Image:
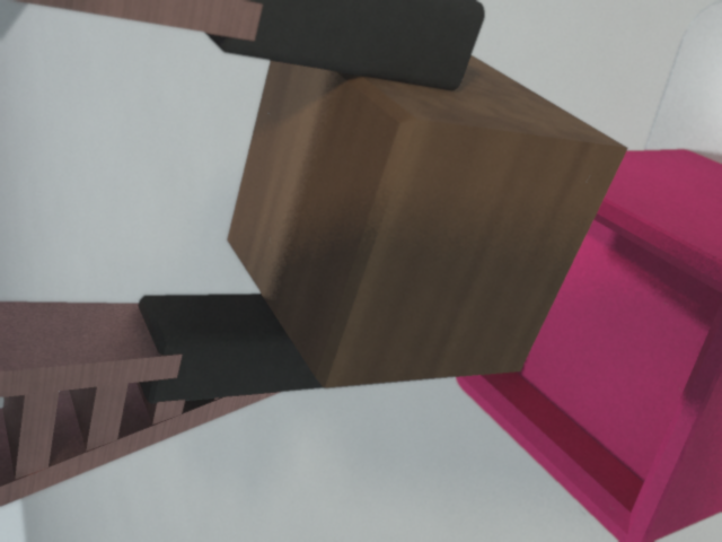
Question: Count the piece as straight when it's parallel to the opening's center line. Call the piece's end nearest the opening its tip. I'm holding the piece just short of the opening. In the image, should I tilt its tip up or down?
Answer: Up
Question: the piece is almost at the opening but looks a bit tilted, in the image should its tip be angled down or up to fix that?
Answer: its tip should be angled up.
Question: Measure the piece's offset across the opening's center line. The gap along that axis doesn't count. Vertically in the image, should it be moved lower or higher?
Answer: Lower
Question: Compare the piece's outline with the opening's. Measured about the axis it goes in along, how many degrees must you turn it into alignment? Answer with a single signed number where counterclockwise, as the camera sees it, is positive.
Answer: +5 degrees
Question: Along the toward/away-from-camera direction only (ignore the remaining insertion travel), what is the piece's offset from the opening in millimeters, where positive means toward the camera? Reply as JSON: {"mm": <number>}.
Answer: {"mm": 9.1}
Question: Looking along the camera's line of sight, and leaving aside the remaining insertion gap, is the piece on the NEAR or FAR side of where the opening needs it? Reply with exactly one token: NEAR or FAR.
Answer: NEAR
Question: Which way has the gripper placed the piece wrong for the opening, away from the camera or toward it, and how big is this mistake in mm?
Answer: Toward the camera, 9.1 mm.
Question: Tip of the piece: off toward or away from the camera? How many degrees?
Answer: Away, 2°
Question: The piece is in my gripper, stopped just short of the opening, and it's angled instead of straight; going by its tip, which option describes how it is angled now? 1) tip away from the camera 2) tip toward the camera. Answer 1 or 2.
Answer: 1
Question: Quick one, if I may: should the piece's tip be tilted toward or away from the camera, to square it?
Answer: Toward
